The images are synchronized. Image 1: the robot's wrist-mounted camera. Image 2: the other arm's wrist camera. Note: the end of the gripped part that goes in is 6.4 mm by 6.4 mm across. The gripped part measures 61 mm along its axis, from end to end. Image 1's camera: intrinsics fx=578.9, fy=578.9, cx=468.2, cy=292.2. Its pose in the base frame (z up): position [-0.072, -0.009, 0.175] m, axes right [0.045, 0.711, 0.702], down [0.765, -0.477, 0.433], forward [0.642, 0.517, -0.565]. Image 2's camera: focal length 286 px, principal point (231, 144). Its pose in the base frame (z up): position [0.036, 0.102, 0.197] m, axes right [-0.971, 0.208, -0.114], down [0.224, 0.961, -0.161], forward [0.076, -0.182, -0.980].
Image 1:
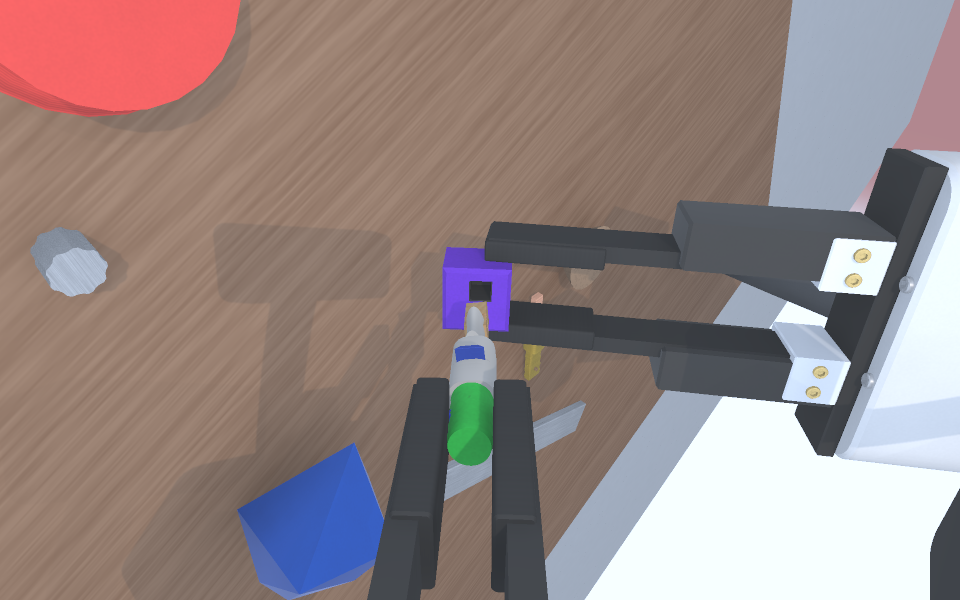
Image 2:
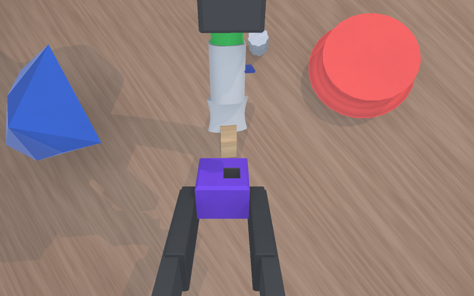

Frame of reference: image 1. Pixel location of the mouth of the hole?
(480, 291)
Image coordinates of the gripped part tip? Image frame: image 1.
(477, 311)
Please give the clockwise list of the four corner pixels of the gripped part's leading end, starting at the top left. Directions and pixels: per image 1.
(466, 302), (486, 301), (488, 319), (468, 320)
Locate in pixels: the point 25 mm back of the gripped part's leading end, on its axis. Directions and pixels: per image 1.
(474, 355)
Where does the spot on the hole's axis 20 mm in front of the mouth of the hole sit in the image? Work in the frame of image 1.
(478, 322)
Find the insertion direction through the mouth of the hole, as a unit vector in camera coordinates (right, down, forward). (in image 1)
[0.04, -0.45, 0.89]
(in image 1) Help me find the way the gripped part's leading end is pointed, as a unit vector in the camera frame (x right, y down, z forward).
[0.04, -0.45, 0.89]
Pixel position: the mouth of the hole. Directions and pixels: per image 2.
(231, 172)
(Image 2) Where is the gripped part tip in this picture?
(227, 153)
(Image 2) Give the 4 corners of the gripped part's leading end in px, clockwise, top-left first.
(219, 149), (234, 148), (236, 156), (221, 158)
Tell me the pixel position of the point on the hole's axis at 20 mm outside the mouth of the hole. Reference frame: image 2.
(231, 133)
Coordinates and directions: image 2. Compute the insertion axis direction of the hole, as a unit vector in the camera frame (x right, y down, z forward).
[0.00, 0.84, 0.55]
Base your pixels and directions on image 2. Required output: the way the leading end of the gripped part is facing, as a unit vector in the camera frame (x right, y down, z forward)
[0.00, 0.84, 0.55]
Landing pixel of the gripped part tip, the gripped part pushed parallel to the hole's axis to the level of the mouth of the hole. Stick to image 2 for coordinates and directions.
(228, 171)
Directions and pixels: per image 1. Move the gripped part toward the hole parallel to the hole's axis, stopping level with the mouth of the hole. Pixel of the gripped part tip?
(478, 295)
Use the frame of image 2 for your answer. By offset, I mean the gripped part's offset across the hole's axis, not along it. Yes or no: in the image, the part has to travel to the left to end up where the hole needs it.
No
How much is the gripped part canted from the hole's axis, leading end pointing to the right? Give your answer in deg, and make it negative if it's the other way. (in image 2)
0
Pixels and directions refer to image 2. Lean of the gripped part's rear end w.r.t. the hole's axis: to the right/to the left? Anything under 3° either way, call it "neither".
neither
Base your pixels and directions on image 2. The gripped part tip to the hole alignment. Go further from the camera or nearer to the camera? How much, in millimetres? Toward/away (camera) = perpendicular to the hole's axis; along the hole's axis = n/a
Nearer, 1 mm
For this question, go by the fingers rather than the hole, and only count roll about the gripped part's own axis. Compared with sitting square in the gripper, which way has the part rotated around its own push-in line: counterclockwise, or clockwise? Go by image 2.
It has rotated counterclockwise, by 7 degrees.
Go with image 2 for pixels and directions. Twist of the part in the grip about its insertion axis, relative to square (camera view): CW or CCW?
CCW
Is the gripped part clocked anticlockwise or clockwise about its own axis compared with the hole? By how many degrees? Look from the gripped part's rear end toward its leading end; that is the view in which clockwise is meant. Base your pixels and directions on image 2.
Anticlockwise, 8°
